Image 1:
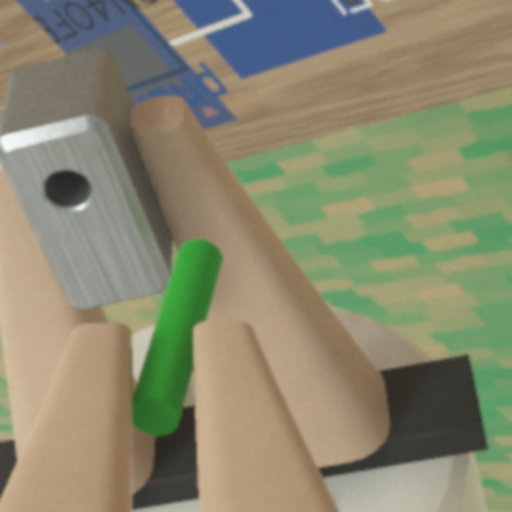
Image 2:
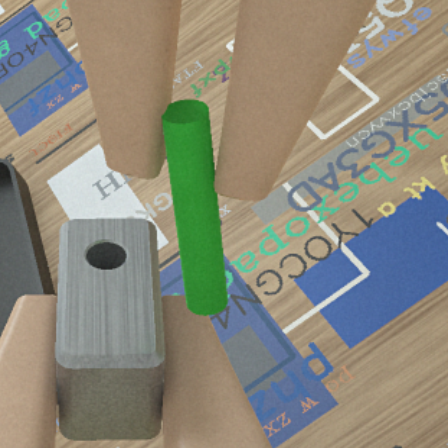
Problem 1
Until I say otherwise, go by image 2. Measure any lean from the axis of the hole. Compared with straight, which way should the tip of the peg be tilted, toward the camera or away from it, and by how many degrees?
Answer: Away from the camera, 5°
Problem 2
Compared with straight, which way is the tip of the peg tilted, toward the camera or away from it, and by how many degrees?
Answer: Toward the camera, 5°
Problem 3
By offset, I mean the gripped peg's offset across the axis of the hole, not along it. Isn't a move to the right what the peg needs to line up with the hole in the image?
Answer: No
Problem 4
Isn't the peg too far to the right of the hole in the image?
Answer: Yes
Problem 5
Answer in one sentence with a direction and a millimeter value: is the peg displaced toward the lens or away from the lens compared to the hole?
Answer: It is displaced 12 mm toward the lens.
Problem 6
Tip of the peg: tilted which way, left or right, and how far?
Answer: 9° to the right
